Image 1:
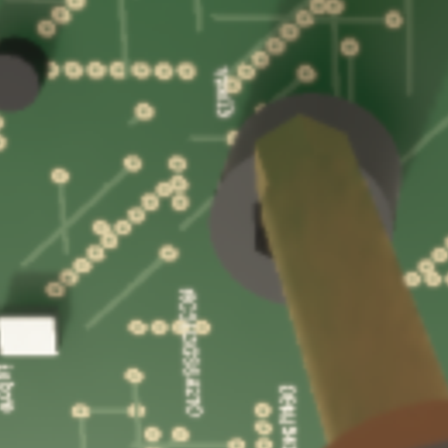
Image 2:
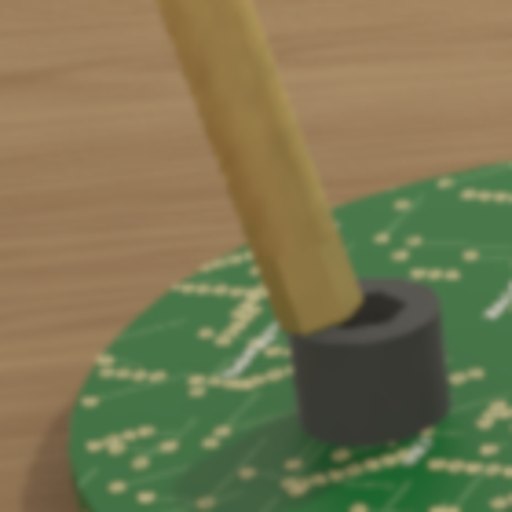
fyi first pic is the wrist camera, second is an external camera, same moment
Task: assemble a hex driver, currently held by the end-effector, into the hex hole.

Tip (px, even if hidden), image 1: x=300, y=158
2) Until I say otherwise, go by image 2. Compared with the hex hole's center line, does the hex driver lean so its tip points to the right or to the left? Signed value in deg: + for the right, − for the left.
13
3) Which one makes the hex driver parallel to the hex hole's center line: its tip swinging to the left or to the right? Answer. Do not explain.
Left
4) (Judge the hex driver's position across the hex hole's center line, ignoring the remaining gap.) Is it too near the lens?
Yes
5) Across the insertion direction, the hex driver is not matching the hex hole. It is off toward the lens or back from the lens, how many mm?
Toward the lens, 8 mm.
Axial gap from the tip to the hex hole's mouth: 3 mm
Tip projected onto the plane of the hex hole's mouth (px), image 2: x=326, y=343
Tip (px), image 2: x=323, y=319
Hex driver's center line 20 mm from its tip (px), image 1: x=333, y=253
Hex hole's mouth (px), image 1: x=301, y=227
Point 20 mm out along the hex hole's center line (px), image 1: x=276, y=329
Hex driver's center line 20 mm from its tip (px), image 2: x=262, y=157
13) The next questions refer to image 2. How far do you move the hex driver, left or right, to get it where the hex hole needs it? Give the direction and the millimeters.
4 mm right
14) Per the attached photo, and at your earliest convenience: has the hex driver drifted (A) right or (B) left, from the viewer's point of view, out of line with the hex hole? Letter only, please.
B
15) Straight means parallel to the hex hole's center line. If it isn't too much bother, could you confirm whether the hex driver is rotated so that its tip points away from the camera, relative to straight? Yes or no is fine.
No
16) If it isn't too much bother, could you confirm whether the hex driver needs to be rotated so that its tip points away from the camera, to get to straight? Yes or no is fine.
Yes
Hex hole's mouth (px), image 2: x=362, y=310
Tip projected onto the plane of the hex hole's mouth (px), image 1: x=303, y=145
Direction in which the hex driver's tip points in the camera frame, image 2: [0.31, 0.91, 0.27]
